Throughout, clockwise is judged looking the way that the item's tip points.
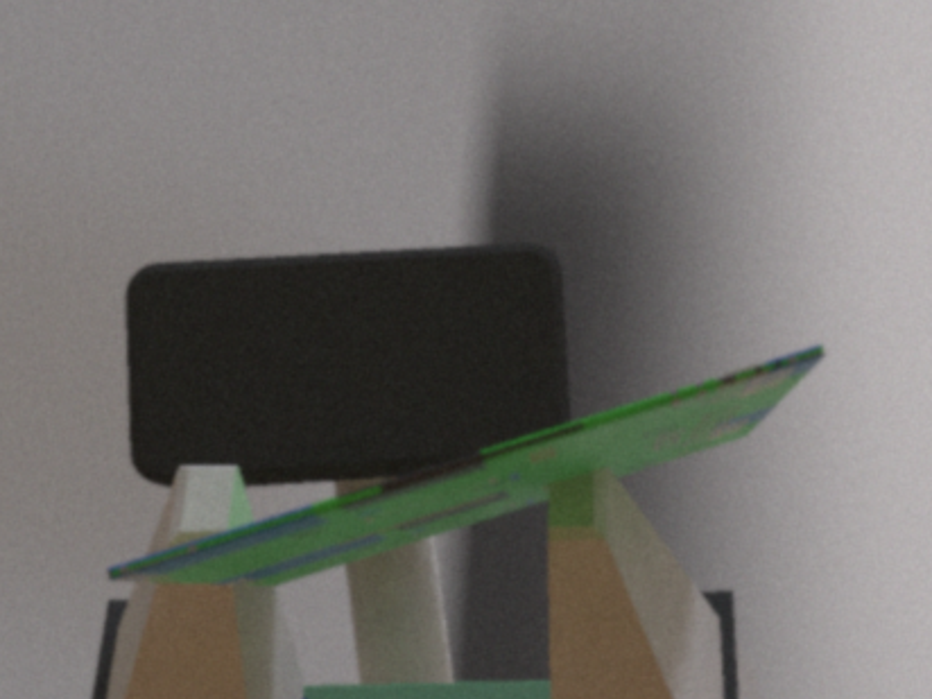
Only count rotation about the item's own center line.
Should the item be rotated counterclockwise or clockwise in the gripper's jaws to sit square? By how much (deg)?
Counterclockwise, 17 deg
